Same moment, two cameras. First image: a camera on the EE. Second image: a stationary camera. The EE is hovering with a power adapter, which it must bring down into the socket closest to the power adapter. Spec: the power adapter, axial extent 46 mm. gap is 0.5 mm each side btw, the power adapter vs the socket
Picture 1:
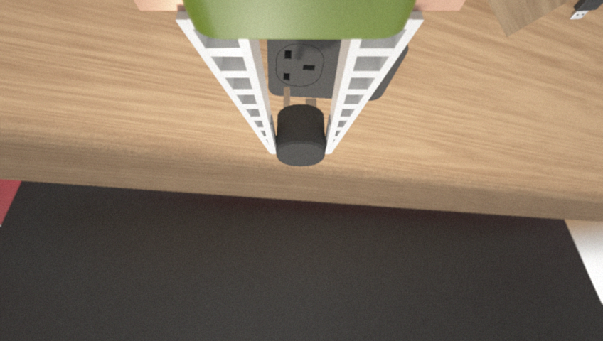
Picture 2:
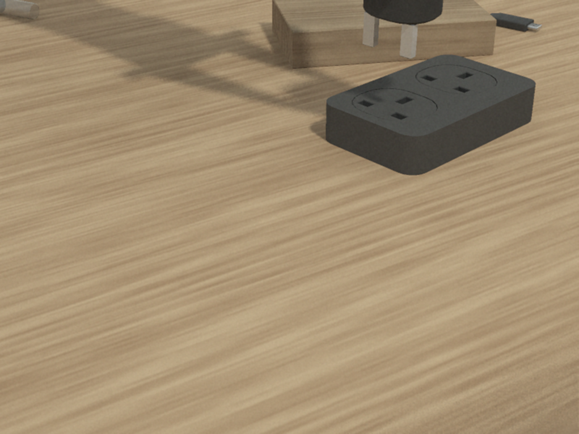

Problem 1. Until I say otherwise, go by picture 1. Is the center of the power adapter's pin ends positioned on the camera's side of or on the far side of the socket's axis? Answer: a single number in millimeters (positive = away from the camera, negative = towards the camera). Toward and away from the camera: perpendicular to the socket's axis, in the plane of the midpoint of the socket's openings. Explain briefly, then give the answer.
Picture 1: tip at [300, 99], socket at [299, 67]
Picture 2: tip at [400, 45], socket at [394, 104]
Let g be the gap along the axis, d the offset away from picture 1's camera, and s the offset to the right in picture 1
s ≈ 0.4 mm
In picture 1 it looks 22.3 mm out along the axis: 0.69 g + 0.73 d = 22.3
In picture 2 it looks 28.6 mm out along the axis: 0.92 g - 0.21 d + 0.32 s = 28.6
Solving: g = 31.2 mm, d = 1.1 mm
Final answer: 1.1
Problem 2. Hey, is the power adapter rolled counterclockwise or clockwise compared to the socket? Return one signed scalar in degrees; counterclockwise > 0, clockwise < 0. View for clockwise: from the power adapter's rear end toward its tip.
6
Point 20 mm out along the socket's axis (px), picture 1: [299, 86]
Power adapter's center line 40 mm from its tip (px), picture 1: [300, 147]
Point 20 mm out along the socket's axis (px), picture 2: [396, 66]
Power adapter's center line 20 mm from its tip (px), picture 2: [402, 6]
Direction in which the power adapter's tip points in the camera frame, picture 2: [-0.01, 0.86, 0.52]
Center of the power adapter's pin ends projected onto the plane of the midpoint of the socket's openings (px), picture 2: [396, 104]
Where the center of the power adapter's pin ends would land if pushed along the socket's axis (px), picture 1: [300, 68]
